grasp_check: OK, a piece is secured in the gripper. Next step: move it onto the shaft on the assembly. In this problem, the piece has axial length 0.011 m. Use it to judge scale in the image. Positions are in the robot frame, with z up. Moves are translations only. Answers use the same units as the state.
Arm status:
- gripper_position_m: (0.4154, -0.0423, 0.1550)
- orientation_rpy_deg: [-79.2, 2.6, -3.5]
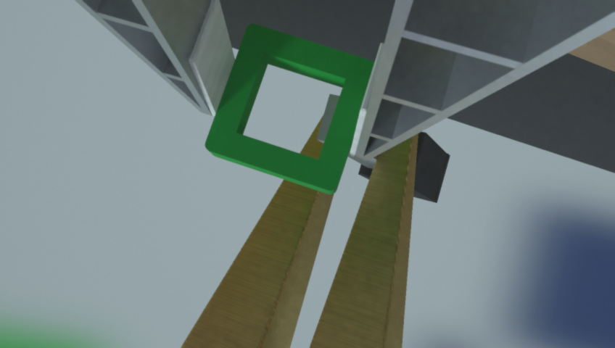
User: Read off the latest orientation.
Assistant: [-79.2, 2.6, -3.5]
